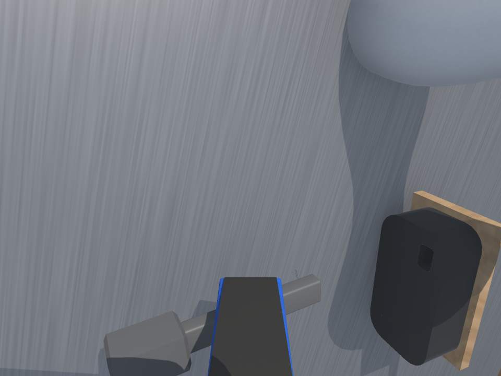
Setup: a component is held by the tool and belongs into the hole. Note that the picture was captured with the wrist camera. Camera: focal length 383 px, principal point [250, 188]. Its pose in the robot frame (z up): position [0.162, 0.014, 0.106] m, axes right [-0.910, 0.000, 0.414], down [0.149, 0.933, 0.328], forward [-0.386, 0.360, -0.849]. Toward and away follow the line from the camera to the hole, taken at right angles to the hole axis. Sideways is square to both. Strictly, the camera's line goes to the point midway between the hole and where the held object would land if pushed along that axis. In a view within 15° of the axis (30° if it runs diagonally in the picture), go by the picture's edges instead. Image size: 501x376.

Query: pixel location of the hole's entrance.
[424, 258]

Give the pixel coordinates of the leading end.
[316, 287]

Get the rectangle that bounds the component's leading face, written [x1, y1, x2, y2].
[312, 272, 321, 302]

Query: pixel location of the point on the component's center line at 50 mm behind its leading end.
[159, 348]

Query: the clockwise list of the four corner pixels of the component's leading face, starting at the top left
[312, 272], [321, 280], [321, 302], [312, 293]

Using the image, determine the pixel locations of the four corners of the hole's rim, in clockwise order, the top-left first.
[420, 243], [433, 250], [429, 273], [416, 264]

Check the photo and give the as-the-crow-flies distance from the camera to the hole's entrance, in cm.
15.0 cm

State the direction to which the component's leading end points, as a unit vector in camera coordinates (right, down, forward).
[0.90, -0.22, 0.38]

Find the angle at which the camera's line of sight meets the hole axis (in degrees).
46.0 deg

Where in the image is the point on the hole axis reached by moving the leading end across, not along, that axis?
[320, 289]

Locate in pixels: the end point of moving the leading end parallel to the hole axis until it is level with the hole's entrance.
[419, 256]

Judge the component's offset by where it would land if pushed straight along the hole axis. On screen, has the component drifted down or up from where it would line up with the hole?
Up

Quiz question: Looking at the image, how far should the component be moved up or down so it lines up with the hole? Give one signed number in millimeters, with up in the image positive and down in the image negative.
-0.9 mm

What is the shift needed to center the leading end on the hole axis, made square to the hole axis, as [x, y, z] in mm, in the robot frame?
[0.0, -0.7, 2.1]

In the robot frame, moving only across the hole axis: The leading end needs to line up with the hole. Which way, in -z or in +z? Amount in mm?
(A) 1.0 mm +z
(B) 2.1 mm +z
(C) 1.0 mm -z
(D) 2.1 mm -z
B

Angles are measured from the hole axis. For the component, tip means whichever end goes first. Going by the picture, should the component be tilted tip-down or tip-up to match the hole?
tip-down

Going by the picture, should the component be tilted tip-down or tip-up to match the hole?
tip-down

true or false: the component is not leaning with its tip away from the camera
true

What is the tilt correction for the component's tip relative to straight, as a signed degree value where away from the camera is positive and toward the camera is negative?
+1.8°

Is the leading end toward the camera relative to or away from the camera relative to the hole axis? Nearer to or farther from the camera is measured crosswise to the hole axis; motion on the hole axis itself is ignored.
Away

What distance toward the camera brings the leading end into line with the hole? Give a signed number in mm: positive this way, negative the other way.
2.1

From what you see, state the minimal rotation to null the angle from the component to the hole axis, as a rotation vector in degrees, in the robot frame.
[0, 1, -4]

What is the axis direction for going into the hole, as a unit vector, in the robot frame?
[-1.00, 0.00, 0.00]
